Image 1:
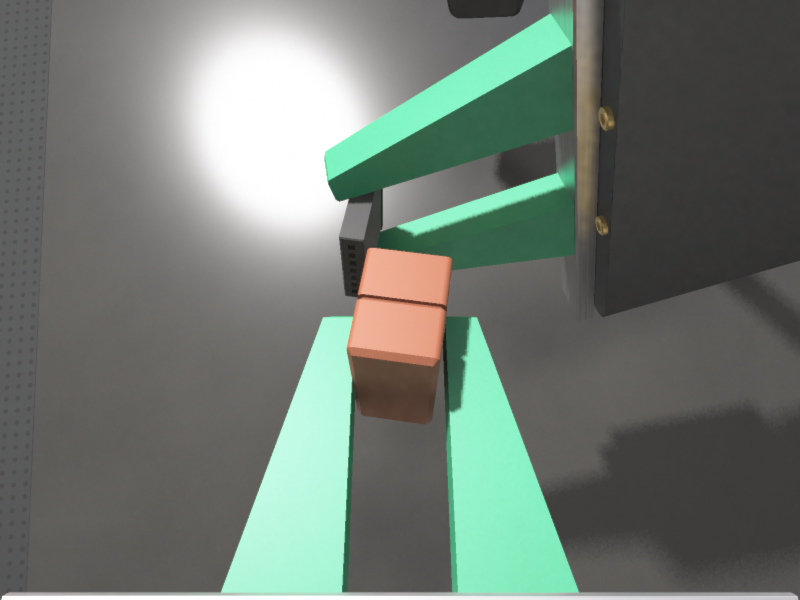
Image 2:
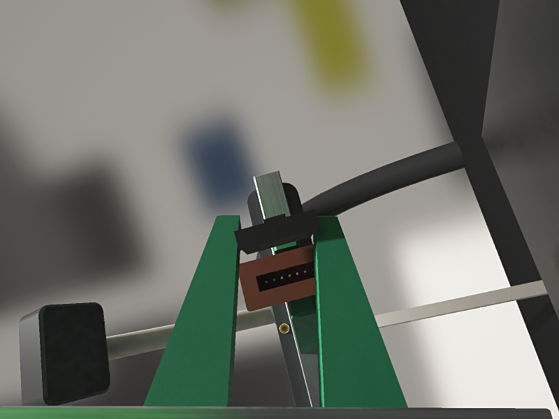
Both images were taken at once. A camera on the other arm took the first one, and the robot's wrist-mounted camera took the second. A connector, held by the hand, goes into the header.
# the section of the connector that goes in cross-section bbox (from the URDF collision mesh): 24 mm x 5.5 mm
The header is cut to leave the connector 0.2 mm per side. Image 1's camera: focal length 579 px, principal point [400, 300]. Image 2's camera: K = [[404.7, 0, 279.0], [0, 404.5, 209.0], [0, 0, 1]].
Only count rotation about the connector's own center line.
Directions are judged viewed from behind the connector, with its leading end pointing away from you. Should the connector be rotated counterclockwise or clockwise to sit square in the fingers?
clockwise
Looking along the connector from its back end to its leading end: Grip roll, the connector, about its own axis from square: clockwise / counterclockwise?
counterclockwise
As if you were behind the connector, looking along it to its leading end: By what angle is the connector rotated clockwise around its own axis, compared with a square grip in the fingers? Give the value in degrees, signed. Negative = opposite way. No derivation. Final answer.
-16
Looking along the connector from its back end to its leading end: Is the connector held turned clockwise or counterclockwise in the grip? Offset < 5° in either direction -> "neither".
counterclockwise
